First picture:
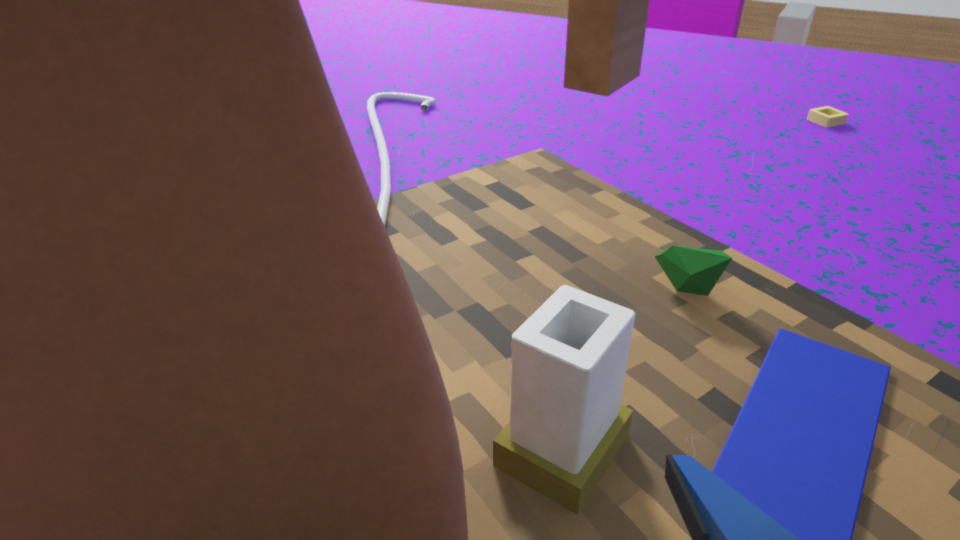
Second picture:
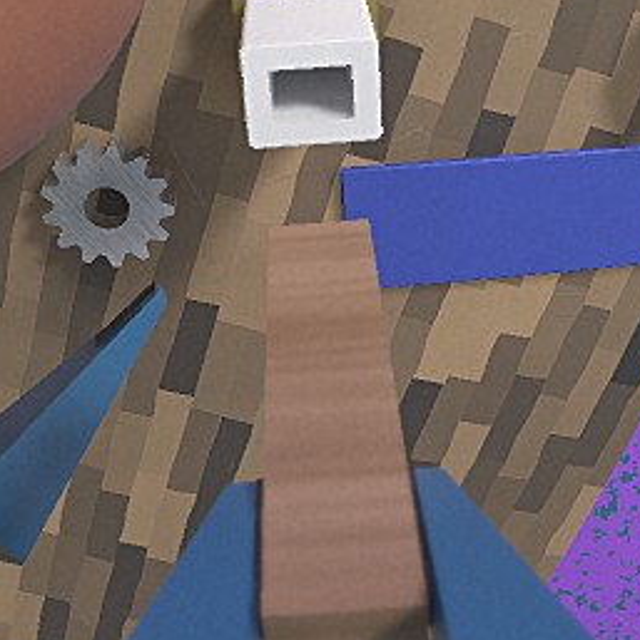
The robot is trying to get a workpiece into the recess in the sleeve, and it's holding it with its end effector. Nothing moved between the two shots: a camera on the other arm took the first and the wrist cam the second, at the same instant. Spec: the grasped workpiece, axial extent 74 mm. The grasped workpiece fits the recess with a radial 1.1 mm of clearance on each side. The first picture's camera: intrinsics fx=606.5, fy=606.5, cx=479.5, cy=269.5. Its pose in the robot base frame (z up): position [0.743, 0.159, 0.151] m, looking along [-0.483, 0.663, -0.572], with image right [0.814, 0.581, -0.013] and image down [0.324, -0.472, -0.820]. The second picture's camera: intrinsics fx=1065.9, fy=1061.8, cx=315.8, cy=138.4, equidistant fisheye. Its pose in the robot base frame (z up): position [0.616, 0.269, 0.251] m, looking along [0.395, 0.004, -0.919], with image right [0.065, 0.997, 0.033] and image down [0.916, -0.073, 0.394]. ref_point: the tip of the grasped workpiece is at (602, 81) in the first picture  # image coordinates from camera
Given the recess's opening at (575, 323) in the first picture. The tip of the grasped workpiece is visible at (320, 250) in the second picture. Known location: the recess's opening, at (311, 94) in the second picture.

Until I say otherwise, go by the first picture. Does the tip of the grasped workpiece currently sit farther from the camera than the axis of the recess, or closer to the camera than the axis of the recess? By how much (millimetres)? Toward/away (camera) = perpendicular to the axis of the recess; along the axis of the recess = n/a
closer, 0.9 mm
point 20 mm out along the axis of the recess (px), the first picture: (581, 258)
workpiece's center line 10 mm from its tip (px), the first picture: (607, 28)
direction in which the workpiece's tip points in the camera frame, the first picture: [0.02, 0.82, 0.57]
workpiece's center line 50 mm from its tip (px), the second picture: (335, 472)
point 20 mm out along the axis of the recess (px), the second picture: (315, 133)
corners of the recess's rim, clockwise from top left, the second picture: (267, 70), (352, 64), (355, 118), (272, 124)
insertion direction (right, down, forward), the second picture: [-0.03, -0.39, 0.92]
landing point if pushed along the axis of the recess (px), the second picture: (309, 99)
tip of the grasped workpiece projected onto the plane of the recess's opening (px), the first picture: (577, 325)

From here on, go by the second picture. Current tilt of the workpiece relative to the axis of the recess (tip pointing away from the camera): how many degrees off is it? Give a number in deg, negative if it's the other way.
0
